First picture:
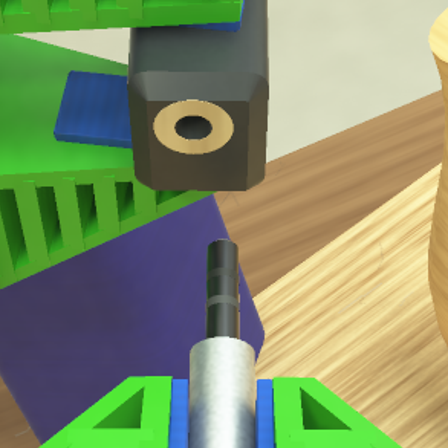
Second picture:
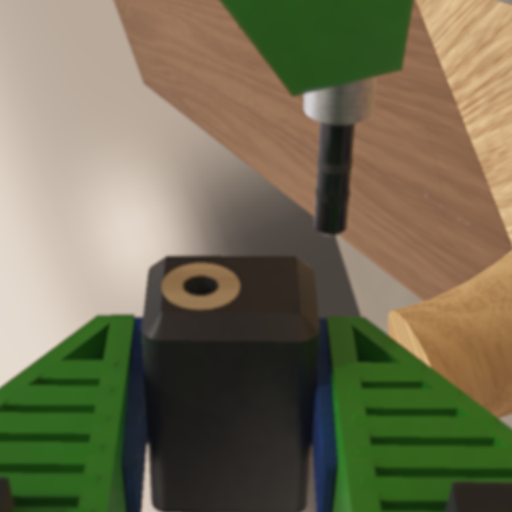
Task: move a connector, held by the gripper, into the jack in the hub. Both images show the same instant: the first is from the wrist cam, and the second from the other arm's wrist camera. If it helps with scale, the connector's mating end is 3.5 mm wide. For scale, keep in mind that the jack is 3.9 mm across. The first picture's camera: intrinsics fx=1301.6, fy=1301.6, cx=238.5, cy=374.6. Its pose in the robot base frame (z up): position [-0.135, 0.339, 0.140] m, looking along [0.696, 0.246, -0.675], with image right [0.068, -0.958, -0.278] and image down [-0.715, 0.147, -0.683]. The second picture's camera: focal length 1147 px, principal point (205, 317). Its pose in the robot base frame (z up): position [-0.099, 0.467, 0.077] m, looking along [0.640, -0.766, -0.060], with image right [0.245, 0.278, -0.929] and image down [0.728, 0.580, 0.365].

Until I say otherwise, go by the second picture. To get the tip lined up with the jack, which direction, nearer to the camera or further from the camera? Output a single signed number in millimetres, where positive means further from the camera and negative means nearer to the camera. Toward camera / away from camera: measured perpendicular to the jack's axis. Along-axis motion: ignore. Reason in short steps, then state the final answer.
The second picture: tip at (330, 230), jack at (200, 285)
The first picture: tip at (222, 245), jack at (193, 127)
Let g be the gap along the axis, d the offset away from the second picture's camera, and s the offset to the right in the second picture
s ≈ 13.3 mm
In the second picture it looks 5.7 mm out along the axis: 0.81 g + 0.58 d - 0.04 s = 5.7
In the first picture it looks 3.5 mm across the axis (right is positive): 1.0 d - 0.01 s = 3.5
Solving: g = 5.1 mm, d = 3.6 mm
Final answer: -3.6

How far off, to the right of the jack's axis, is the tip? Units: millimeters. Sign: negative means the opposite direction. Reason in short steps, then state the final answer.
Tip at (330, 230), jack at (200, 285)
Gap along the axis ≈ 5.1 mm
Pushed straight in, it lands at (327, 270)
Its miss has a component of 126.0 px to the right
Scale that way ≈ 9.45 px/mm
Offset = 126.0 / 9.45 = 13.3 mm
Final answer: 13.3
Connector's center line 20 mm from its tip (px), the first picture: (222, 404)
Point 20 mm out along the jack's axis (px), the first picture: (190, 288)
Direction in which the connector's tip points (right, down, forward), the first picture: [0.00, -0.86, 0.51]
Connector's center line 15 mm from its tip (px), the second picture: (339, 98)
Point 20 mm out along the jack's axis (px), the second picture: (198, 114)
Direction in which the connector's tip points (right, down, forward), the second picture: [0.01, 0.80, 0.61]
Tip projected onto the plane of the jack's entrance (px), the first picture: (223, 208)

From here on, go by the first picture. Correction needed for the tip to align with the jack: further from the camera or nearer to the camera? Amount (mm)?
Nearer, 13.4 mm
